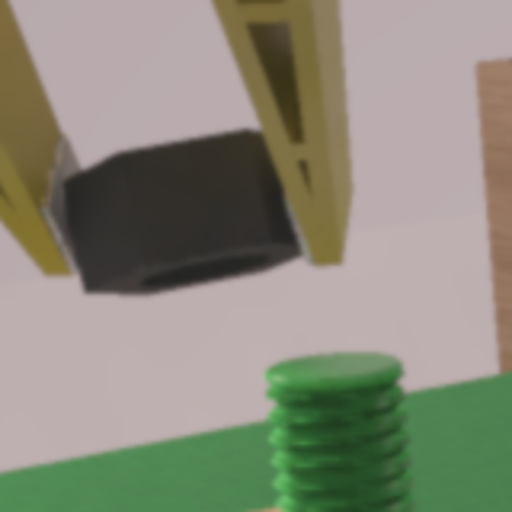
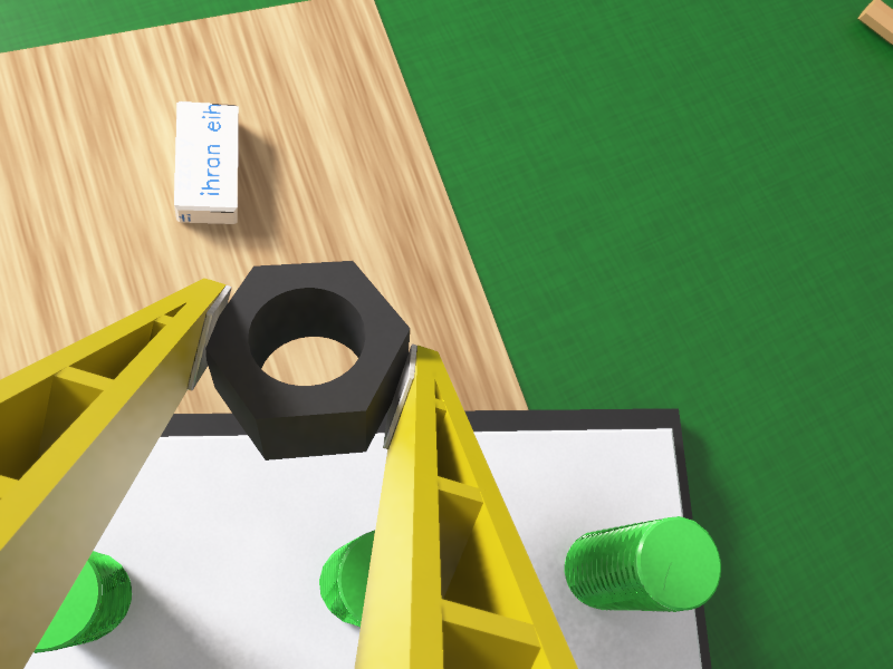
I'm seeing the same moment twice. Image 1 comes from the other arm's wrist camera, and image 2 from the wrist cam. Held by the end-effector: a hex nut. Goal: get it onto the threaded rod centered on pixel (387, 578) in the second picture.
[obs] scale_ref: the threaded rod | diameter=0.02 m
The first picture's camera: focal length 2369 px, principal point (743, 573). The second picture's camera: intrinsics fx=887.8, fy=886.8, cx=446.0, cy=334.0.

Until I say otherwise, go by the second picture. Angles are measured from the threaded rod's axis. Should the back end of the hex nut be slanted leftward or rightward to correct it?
It should be slanted rightward.
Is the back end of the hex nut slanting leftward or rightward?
It slants leftward.
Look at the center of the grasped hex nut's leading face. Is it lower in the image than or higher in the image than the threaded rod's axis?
Higher
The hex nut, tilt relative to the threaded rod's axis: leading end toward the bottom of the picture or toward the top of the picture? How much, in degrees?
16° down
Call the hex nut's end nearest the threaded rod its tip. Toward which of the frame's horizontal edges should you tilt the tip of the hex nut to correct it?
Toward the top edge
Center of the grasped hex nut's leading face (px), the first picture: (207, 270)
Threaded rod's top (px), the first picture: (333, 364)
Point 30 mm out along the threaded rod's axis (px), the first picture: (311, 147)
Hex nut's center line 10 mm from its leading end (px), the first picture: (192, 205)
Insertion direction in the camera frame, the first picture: [0.05, 0.96, 0.29]
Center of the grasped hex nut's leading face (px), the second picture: (312, 381)
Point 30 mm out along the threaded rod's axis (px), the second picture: (414, 574)
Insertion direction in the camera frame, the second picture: [-0.21, 0.28, 0.94]
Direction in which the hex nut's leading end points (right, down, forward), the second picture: [-0.07, 0.53, 0.84]
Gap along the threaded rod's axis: 9 mm
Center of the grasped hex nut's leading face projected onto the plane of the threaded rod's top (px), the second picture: (309, 391)
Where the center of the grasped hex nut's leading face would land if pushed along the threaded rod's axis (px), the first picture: (214, 328)
